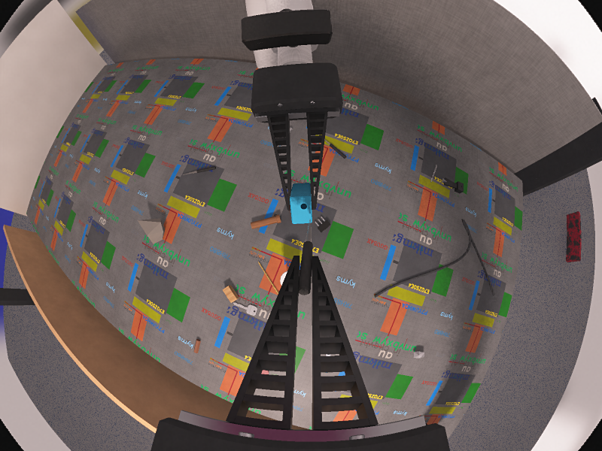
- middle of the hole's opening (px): (303,206)
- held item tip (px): (310,219)
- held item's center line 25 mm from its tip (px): (308,234)
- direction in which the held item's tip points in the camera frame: [0.07, -0.49, 0.87]
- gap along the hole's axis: 7.9 mm
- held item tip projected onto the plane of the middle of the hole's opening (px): (310,215)
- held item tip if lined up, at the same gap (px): (303,209)

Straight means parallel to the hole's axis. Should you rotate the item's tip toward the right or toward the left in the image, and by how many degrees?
Toward the left, 3°

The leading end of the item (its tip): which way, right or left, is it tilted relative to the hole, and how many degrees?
Right, 3°

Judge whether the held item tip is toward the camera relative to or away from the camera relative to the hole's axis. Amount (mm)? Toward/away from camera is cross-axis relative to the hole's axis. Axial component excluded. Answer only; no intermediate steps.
9.3 mm away

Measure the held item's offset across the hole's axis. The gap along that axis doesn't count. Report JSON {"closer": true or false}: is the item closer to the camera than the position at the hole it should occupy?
{"closer": false}

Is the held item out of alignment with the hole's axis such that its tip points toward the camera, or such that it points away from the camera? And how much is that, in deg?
2° toward

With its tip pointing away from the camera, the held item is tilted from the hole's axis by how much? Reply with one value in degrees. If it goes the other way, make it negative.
-2
